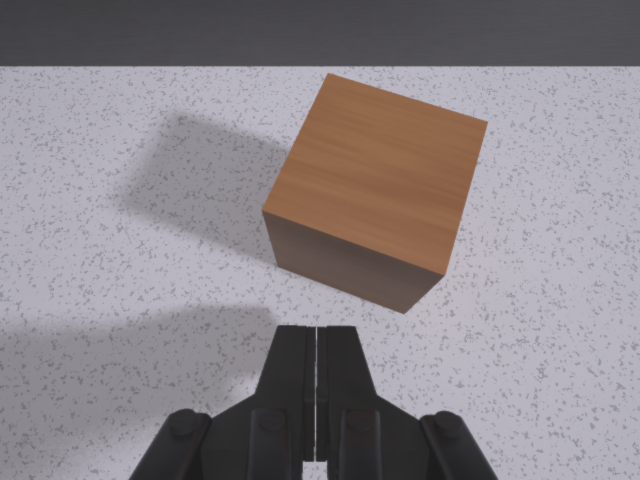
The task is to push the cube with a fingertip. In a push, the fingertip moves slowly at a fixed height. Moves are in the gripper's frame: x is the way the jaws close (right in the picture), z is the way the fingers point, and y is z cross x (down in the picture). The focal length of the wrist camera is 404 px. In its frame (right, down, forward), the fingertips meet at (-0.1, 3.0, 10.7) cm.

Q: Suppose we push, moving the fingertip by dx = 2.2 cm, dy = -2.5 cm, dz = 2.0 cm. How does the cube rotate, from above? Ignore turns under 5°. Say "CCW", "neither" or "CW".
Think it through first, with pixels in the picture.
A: The push goes from (316, 351) to (390, 239).
In the picture, it goes mostly up.
The center of mass is at (369, 203). Projected to the push's height, it's at (366, 213).
The push's line passes right of the center of mass.
Pushing up, right of the center of mass, turns it counterclockwise.
Answer: CCW

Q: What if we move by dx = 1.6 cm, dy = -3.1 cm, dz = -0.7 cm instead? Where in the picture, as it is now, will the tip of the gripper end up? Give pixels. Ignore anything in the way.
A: (387, 251)

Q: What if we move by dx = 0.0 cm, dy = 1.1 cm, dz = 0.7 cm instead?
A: (316, 370)
